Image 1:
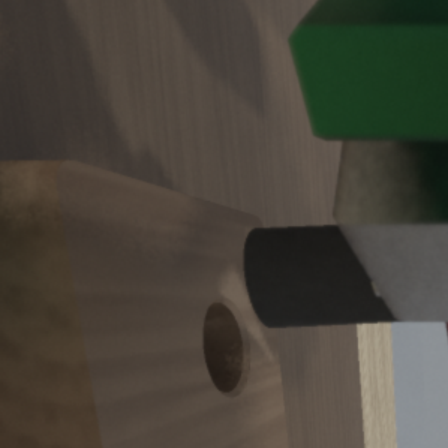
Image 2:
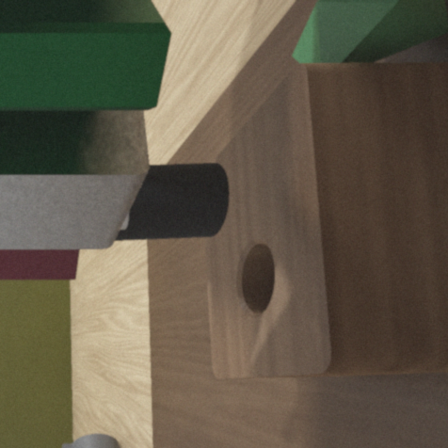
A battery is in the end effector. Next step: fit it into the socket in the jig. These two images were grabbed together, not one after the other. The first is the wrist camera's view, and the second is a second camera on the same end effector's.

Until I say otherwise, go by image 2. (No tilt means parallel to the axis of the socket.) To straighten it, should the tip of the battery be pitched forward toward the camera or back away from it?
The tip should be pitched forward toward the camera.
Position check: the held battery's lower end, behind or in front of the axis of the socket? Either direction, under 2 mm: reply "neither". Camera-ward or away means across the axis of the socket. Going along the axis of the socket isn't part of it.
in front
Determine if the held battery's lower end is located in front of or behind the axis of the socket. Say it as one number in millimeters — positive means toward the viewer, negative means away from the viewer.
6.4
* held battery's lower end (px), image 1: (262, 279)
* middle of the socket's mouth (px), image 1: (228, 347)
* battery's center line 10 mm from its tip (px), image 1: (331, 276)
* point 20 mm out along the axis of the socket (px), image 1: (345, 345)
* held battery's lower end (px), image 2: (213, 200)
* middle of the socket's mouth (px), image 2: (254, 278)
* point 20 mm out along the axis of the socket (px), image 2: (163, 280)
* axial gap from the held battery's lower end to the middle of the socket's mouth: 12.5 mm
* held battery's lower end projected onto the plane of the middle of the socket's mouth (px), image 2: (275, 199)
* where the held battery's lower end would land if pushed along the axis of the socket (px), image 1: (176, 280)
